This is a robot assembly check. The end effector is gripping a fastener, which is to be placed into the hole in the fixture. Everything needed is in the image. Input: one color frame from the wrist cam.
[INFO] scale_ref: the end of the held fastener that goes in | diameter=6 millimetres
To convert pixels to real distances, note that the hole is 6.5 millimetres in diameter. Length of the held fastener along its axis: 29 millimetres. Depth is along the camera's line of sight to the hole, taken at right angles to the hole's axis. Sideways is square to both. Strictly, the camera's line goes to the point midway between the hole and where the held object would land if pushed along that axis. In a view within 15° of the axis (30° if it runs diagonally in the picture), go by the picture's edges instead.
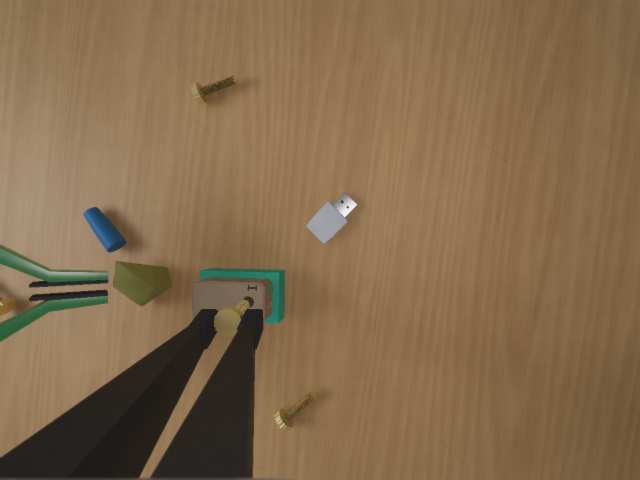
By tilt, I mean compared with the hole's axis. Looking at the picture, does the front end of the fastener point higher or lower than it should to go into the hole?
higher

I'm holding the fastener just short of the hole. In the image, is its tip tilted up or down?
Up

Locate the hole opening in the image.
(248, 302)

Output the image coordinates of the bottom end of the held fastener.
(244, 304)

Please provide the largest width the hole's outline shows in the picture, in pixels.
11 px

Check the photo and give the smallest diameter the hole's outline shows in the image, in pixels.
10 px

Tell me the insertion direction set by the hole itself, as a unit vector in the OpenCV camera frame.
[0.12, -0.02, 0.99]

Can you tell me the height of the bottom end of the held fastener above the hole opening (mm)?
8.1 mm

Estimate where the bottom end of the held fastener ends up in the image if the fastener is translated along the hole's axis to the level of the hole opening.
(249, 301)

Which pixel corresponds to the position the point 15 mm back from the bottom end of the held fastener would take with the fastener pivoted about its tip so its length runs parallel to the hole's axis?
(235, 310)
